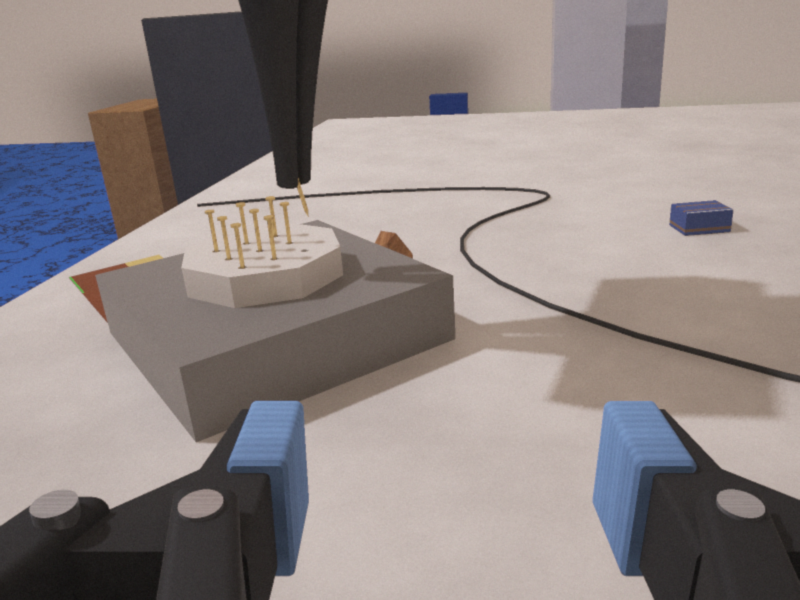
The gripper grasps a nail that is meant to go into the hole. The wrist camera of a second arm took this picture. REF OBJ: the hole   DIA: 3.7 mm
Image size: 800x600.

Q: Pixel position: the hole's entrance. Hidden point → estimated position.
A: (304, 250)
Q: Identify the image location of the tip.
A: (308, 216)
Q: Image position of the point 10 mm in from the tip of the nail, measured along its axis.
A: (301, 194)
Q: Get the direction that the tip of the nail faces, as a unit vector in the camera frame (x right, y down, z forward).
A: [0.25, 0.89, 0.37]
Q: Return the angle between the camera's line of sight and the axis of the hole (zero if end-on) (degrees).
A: 71.6
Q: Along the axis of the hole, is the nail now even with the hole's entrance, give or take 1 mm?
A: No
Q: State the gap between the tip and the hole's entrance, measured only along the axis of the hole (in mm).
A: 13.2
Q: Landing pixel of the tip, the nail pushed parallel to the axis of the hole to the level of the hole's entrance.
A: (312, 246)
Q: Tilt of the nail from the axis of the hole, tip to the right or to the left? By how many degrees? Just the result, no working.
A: 10.5° right
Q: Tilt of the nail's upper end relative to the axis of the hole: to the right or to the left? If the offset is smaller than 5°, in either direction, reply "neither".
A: Left
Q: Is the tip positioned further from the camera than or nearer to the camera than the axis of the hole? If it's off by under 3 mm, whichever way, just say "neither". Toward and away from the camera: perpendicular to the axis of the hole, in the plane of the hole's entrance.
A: Further
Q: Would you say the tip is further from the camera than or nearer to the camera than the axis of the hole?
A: Further
